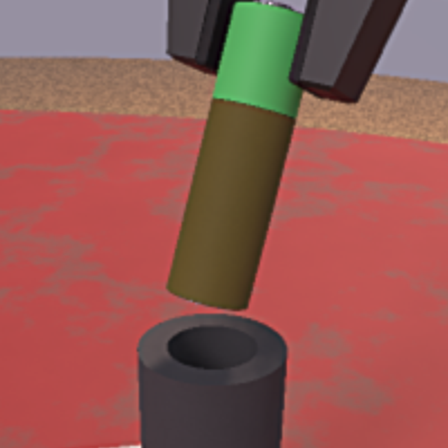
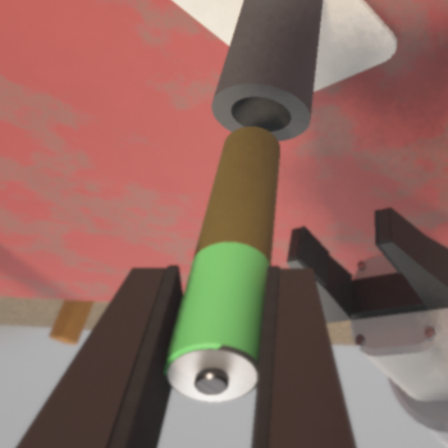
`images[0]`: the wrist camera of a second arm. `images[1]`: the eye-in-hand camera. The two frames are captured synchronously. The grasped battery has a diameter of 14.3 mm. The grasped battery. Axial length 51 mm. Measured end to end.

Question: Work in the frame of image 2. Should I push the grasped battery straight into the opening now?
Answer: No. Swing the grasped battery's rear end 21° farther from the camera, pivoting on its tip. Shift the grasped battery 1.2 mm closer to the camera. Then slide it straight in.
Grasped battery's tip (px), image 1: (206, 299)
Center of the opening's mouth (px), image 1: (212, 346)
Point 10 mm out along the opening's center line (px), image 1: (213, 294)
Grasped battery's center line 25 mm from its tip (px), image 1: (242, 155)
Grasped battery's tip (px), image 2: (252, 148)
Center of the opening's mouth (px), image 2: (261, 115)
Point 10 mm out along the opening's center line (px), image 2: (254, 148)
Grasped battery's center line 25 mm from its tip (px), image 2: (237, 232)
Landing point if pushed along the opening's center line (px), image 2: (258, 117)
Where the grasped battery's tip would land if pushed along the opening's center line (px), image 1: (206, 348)
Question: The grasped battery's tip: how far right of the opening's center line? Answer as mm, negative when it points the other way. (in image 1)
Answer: -1.1
